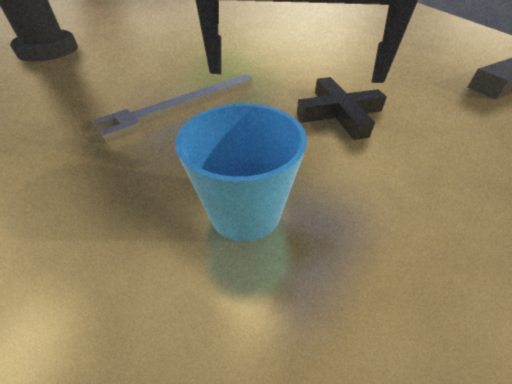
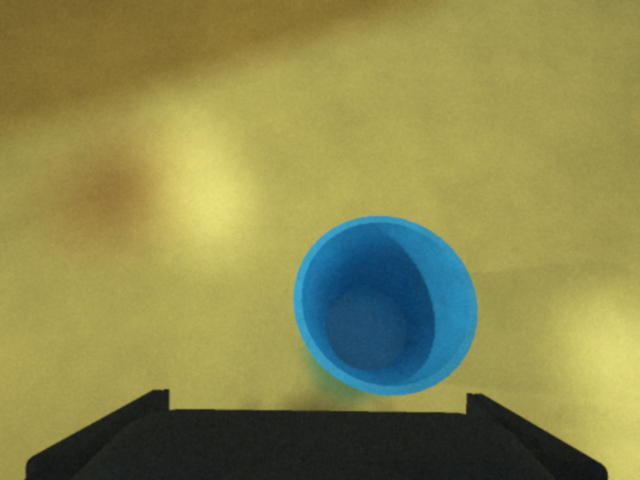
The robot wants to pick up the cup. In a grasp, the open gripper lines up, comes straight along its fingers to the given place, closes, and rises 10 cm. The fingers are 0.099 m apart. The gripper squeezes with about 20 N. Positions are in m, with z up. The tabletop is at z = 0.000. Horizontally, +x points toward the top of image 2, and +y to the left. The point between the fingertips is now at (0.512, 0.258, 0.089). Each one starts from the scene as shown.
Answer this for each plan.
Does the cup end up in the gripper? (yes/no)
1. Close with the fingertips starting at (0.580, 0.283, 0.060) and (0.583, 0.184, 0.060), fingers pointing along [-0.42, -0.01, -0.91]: no
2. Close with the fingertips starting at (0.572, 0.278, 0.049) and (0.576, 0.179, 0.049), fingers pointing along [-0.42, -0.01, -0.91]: yes
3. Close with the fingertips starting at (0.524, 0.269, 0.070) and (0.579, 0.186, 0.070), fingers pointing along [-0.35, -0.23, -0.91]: yes
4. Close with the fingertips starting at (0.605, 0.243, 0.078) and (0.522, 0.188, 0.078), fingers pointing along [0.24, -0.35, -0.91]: no
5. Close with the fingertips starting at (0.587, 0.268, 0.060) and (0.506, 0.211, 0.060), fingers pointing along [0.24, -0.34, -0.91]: yes
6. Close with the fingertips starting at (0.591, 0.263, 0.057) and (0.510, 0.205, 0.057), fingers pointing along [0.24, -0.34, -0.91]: yes
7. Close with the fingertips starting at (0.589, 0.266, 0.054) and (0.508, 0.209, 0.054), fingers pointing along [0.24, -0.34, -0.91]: yes
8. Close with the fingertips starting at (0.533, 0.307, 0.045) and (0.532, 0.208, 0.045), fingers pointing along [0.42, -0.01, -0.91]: no
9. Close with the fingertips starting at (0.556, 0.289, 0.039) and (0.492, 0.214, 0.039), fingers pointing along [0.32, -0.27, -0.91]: no
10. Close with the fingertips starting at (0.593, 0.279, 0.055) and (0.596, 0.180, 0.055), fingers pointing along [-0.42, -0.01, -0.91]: no
